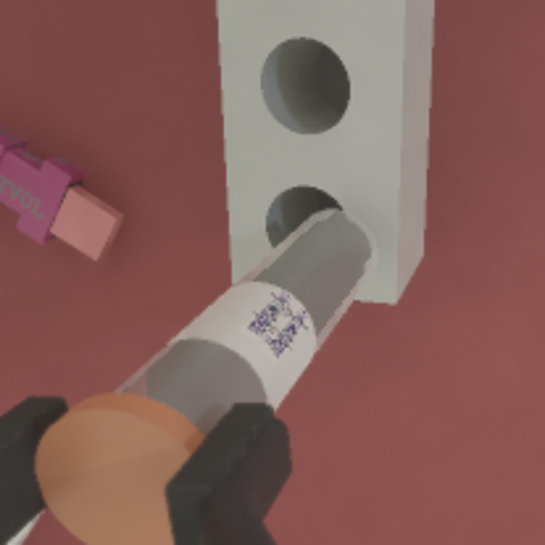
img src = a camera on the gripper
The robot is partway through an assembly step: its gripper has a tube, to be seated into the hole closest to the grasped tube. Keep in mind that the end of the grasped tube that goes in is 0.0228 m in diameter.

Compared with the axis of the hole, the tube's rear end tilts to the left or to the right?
Left

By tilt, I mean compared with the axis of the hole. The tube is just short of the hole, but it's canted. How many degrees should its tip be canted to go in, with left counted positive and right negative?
+2.3°

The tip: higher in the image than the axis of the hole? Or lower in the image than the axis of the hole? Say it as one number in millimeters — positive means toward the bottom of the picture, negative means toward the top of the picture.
+4.9

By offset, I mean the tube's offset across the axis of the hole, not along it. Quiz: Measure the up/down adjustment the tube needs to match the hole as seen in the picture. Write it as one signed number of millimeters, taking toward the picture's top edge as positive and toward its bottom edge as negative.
+4.9 mm

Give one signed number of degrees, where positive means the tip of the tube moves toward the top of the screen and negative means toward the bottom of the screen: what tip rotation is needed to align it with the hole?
-3.3

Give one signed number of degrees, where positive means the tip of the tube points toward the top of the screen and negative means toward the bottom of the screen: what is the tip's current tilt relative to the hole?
3.3

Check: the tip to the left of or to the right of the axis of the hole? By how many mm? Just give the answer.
Right, 8.8 mm

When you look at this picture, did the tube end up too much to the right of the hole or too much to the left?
right
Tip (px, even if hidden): (338, 249)
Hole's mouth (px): (307, 229)
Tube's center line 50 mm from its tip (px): (279, 314)
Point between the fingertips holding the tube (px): (156, 438)
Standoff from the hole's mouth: 2.1 mm
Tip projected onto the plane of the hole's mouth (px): (340, 247)
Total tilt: 4.1 degrees
